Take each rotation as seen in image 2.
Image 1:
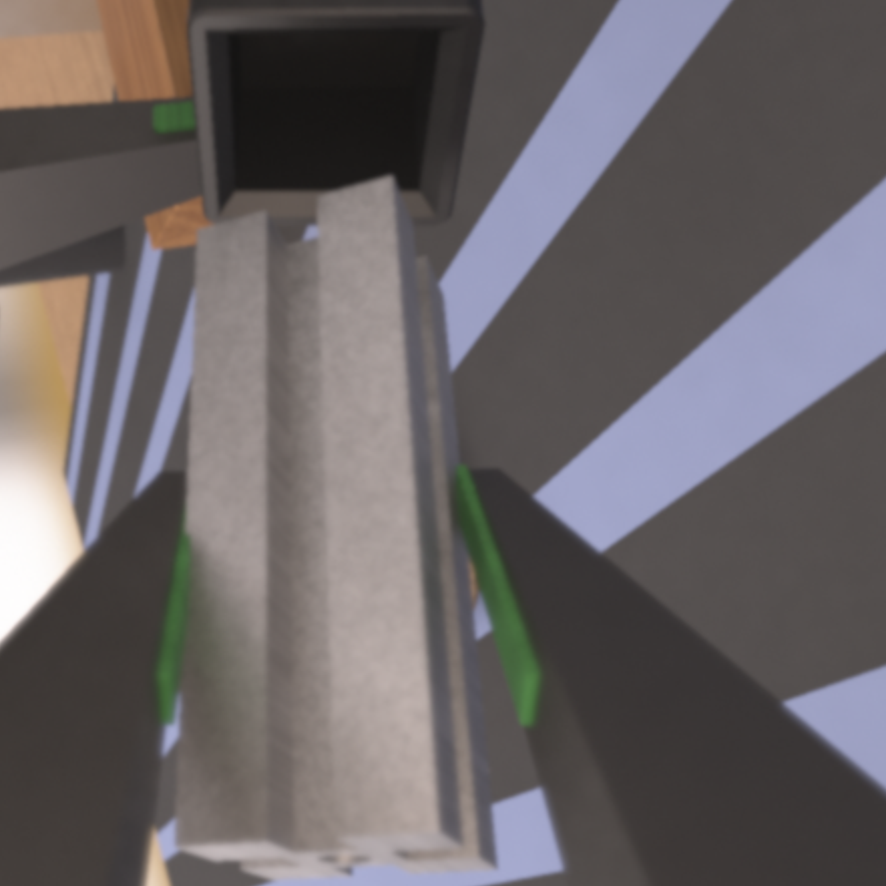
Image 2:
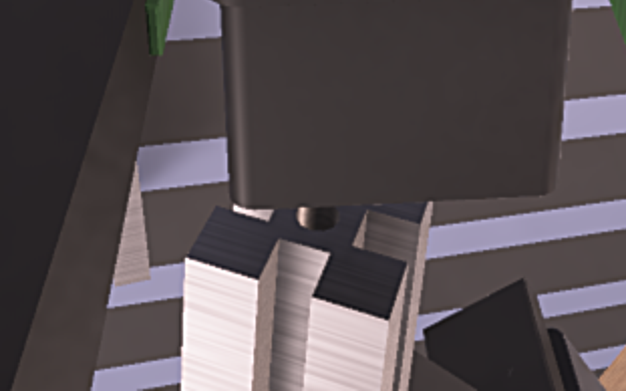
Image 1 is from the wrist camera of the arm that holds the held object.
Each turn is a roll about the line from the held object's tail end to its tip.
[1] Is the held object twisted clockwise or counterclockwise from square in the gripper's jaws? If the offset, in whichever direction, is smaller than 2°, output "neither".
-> clockwise
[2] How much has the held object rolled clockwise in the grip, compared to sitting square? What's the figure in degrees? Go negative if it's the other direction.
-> +21
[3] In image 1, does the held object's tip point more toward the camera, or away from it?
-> away
